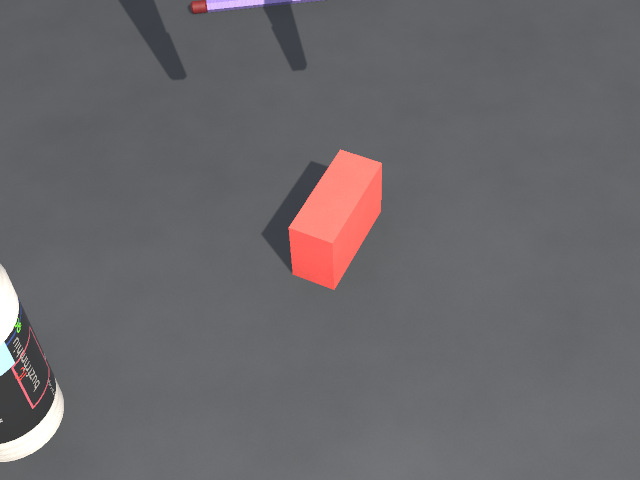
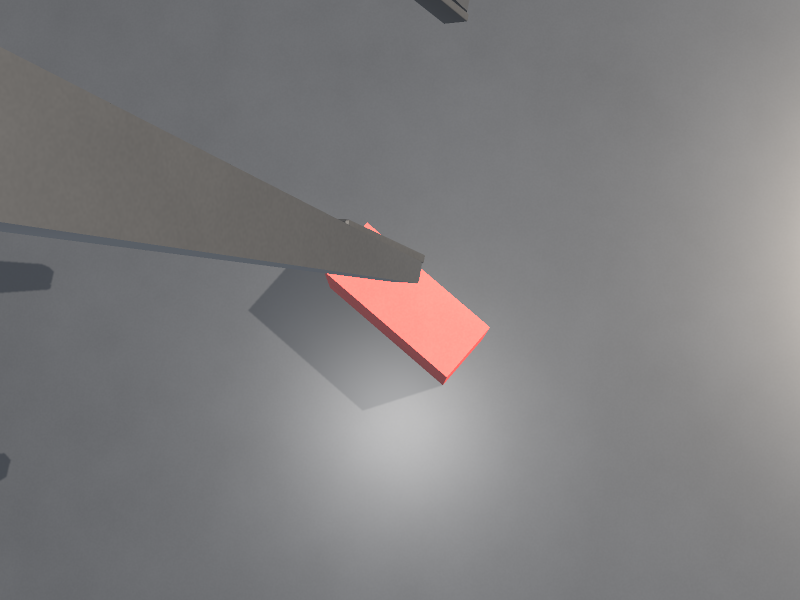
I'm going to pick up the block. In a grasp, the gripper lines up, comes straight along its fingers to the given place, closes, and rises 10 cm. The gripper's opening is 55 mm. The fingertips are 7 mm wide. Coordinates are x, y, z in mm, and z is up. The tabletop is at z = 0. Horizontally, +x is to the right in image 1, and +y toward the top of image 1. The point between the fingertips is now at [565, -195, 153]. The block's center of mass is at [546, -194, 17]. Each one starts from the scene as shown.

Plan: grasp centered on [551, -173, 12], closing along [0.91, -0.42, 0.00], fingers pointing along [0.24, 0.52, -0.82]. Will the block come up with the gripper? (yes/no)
yes

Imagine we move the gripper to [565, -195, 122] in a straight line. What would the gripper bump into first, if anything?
Nothing

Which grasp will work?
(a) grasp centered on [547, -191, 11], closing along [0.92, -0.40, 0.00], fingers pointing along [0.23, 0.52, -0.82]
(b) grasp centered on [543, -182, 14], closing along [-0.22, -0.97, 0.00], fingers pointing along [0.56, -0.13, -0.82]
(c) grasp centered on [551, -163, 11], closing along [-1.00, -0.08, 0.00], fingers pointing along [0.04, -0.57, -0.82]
(a)

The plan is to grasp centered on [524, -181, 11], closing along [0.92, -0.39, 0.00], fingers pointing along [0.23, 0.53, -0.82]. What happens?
A finger hits the block on the way in.

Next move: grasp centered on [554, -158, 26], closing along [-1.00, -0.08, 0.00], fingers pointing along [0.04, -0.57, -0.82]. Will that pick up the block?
No

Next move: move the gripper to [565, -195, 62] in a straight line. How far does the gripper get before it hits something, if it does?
All the way

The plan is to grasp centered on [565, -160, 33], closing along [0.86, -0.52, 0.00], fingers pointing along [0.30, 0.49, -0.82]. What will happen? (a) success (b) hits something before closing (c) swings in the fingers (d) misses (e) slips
d

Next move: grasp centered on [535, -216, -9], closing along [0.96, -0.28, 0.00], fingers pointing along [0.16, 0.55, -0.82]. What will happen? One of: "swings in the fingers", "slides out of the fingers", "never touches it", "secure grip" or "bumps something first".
bumps something first

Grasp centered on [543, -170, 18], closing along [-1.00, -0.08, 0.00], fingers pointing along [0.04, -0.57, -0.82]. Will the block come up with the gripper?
No

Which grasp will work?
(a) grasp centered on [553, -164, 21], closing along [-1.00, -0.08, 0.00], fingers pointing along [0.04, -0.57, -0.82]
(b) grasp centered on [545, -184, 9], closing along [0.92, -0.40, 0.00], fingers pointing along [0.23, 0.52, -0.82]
(b)

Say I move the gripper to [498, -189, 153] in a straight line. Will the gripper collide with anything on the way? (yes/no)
no

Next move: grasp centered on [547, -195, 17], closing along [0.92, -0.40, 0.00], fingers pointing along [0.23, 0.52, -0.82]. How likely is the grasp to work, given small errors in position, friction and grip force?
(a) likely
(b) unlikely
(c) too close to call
a
